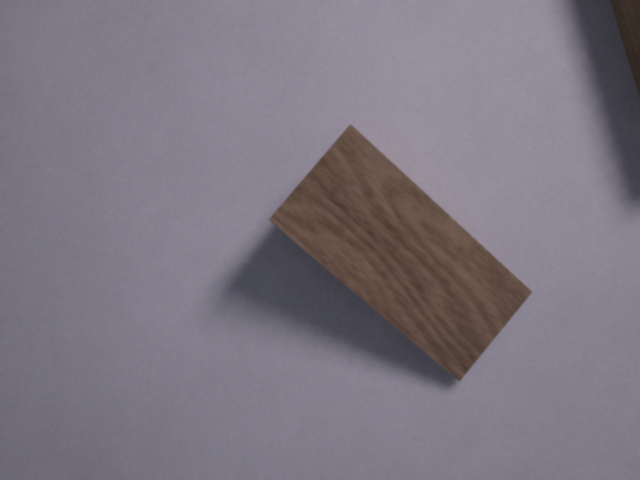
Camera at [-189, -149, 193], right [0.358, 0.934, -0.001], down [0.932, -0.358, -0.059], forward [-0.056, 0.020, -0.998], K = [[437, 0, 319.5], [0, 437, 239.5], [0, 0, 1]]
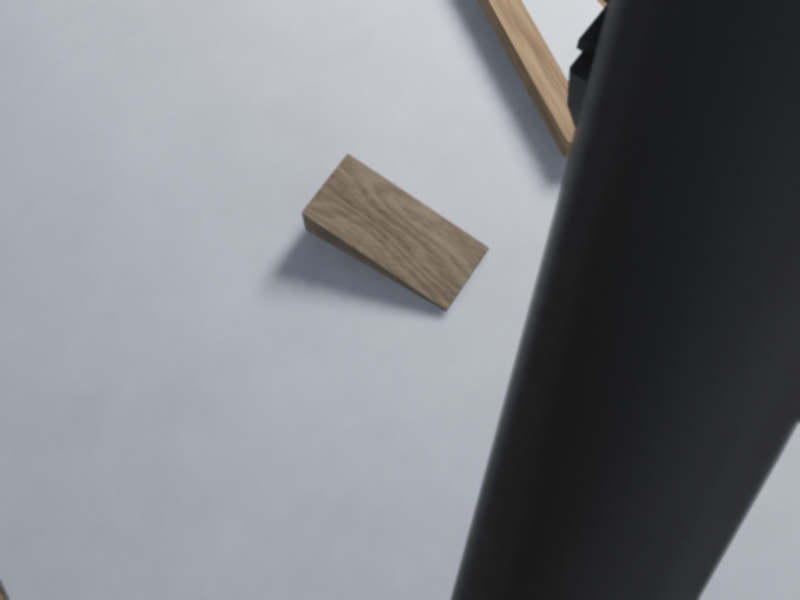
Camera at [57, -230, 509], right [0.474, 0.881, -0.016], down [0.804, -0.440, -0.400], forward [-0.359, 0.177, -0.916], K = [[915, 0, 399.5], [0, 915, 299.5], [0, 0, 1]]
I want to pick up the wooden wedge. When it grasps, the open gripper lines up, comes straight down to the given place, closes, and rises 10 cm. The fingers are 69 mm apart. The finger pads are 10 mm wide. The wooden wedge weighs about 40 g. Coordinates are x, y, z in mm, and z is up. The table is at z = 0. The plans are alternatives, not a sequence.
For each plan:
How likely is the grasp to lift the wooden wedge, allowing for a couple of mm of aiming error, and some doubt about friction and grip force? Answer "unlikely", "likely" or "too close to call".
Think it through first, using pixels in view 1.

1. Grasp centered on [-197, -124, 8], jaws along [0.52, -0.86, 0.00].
Open fingertips: [318, 293] and [417, 164]
Their height above the table: 8 mm
Way in: clear.
The fingers overlap it by 10 mm from their tips.
Width at the pads: 49 mm
Once gripped, the pads press on it head-on.
Weight: about 40 g
Center of mass: [380, 237], 6 mm horizontally from the middle of where it's gripped
The pads can hold that.
Answer: likely

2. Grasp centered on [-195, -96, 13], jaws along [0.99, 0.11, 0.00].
Open fingertips: [396, 134] and [475, 281]
Their height above the table: 13 mm
Way in: clear.
The fingers overlap it by 3 mm from their tips.
They meet a corner or a slope.
That's too steep for friction to hold.
Answer: unlikely

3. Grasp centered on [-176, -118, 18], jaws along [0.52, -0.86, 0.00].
Open fingertips: [351, 338] and [455, 201]
Their height above the table: 18 mm
Way in: clear.
Between the pads: nothing. They close 4 mm short of it.
Answer: unlikely

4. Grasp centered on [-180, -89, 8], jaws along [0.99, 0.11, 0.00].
Open fingertips: [420, 164] and [498, 308]
Their height above the table: 8 mm
Way in: clear.
The fingers overlap it by 6 mm from their tips.
They meet a corner or a slope.
That's too steep for friction to hold.
Answer: unlikely

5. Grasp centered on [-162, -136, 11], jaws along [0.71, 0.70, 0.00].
Open fingertips: [297, 282] and [450, 352]
Their height above the table: 11 mm
Way in: clear.
The fingers overlap it by 2 mm from their tips.
They meet a corner or a slope.
That's too steep for friction to hold.
Answer: unlikely

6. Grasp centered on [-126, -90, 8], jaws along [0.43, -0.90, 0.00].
Open fingertips: [449, 419] and [560, 298]
Their height above the table: 8 mm
Way in: clear.
Between the pads: nothing. They close 25 mm to the side of it.
Answer: unlikely
